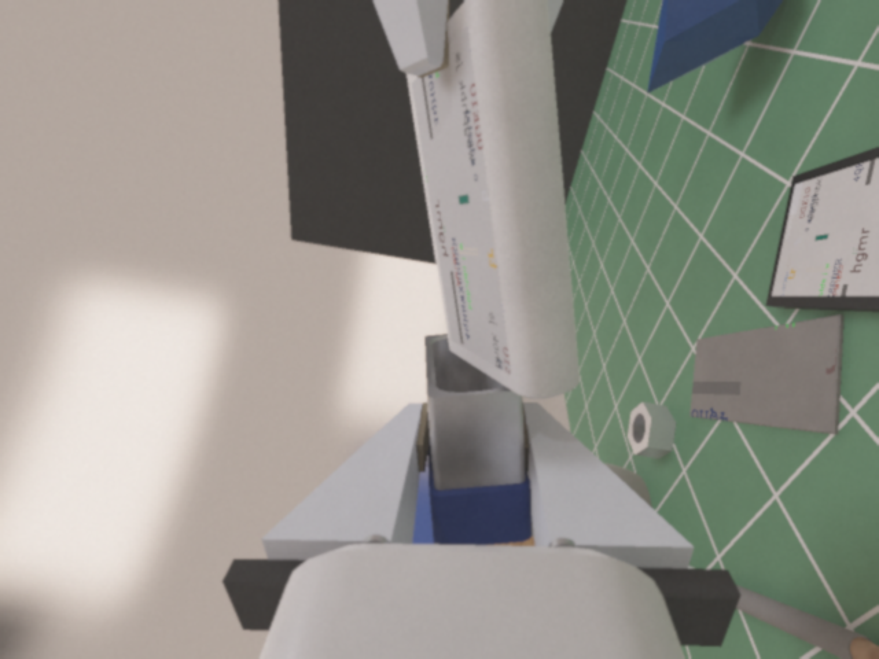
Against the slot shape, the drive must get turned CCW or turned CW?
CW
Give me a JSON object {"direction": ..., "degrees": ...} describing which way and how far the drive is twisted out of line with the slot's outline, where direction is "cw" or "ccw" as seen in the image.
{"direction": "ccw", "degrees": 18}
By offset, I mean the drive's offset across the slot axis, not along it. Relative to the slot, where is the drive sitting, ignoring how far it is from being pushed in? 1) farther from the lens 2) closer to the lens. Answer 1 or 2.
2
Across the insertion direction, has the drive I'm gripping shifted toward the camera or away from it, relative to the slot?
It has shifted toward the camera.
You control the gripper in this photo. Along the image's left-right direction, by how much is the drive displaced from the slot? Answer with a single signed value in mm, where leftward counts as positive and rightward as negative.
-12.5 mm
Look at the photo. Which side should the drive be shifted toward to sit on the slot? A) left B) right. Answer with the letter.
A
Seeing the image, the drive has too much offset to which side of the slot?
The right
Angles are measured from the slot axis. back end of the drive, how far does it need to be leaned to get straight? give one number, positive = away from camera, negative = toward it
+2°
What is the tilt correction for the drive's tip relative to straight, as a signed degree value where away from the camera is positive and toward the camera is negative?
-2°
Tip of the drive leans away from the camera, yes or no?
Yes
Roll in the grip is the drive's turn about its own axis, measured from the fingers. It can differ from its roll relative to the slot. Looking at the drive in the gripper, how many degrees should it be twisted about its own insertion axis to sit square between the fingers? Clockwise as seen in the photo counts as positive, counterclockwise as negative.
-19°
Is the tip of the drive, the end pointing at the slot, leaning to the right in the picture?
Yes
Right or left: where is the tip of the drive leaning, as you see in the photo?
right
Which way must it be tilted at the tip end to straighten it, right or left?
left
